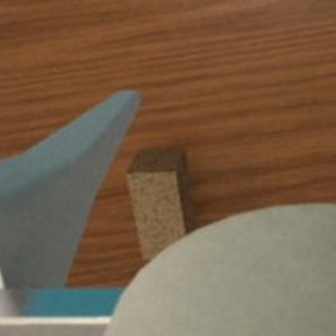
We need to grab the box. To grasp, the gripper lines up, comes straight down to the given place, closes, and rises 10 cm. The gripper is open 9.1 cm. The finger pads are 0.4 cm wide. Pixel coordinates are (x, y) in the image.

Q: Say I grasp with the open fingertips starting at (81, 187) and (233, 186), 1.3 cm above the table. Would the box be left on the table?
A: No.
